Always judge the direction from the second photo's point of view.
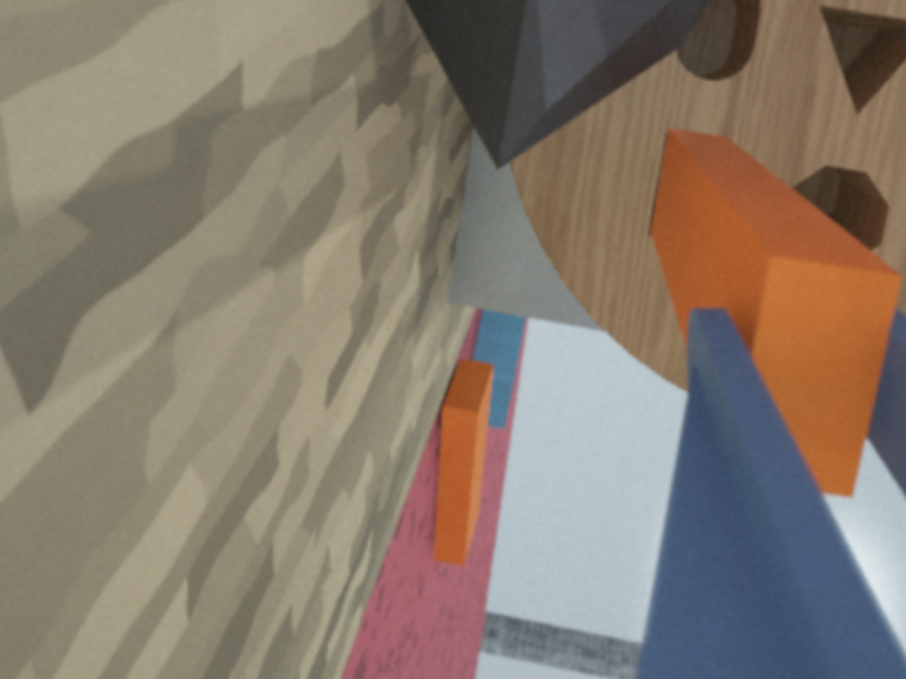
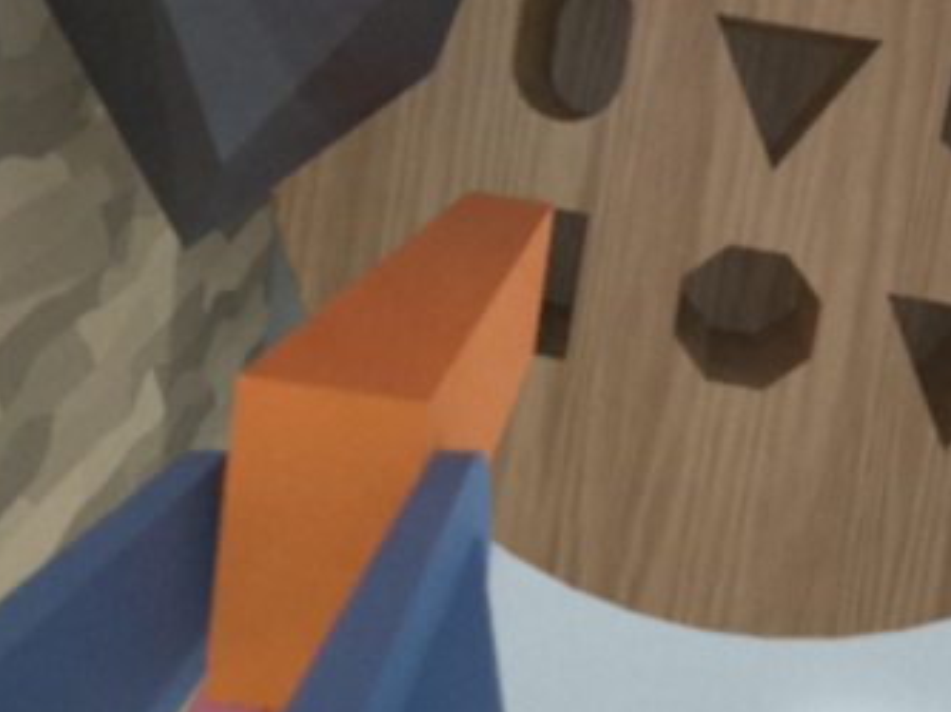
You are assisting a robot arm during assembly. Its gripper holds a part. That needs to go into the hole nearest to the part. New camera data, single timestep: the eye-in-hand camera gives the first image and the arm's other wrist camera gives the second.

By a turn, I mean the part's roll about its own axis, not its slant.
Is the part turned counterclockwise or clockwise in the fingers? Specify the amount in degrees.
clockwise, 9°

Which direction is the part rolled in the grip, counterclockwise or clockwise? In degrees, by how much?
clockwise, 9°

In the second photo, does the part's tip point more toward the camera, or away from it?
away
